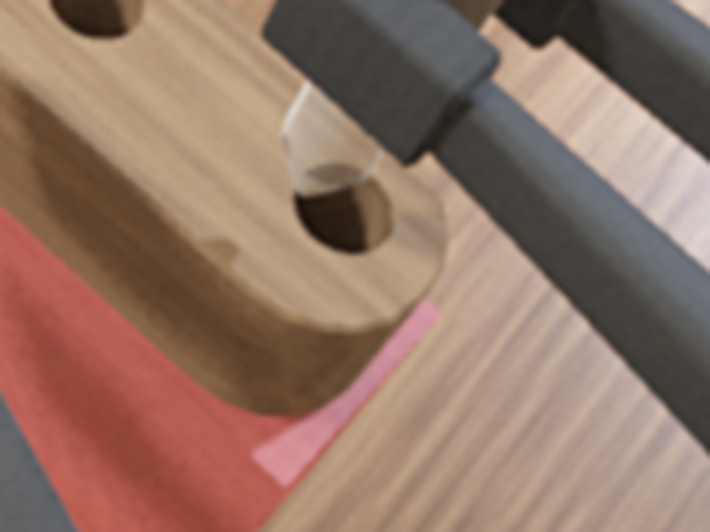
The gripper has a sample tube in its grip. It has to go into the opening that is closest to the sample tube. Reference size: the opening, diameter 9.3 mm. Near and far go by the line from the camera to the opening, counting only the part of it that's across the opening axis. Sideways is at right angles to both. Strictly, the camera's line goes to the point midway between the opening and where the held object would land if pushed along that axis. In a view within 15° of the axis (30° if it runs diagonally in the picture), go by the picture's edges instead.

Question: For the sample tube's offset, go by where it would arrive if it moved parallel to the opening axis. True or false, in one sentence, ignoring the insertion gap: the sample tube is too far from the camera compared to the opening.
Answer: False, it is not too far from the camera.
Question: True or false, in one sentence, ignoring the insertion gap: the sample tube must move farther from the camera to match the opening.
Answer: True, it must move farther from the camera.
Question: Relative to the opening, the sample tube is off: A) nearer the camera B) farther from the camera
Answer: A
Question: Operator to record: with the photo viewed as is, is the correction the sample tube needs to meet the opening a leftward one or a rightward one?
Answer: Rightward
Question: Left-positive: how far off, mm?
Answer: 4 mm
